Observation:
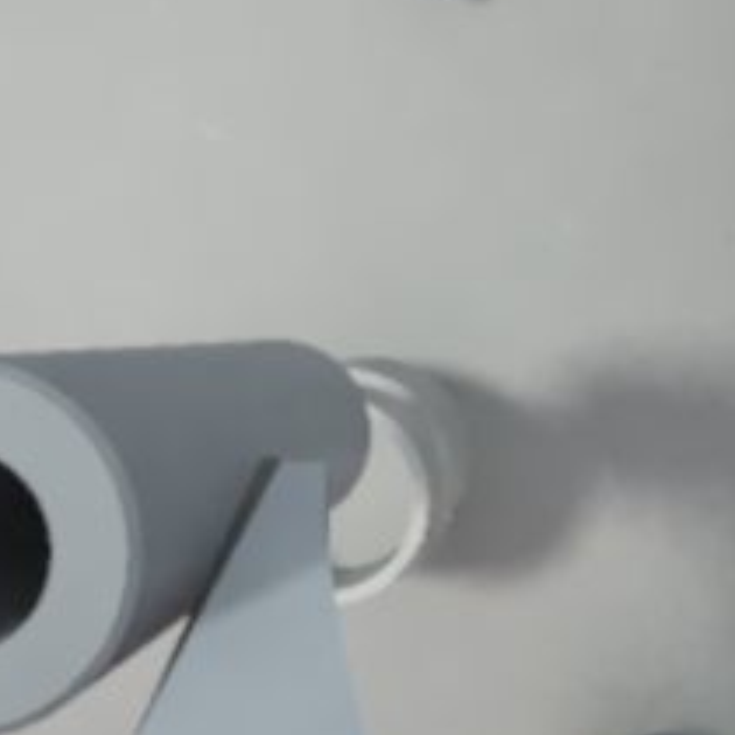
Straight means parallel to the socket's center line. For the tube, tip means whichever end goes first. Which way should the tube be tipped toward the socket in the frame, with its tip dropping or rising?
rising
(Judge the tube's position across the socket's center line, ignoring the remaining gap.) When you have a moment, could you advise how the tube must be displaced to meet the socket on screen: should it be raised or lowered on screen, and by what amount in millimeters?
Lowered, 13.5 mm
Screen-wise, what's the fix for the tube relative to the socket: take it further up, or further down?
Take it further down on the screen.
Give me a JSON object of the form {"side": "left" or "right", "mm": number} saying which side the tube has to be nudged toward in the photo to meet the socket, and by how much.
{"side": "left", "mm": 1.9}
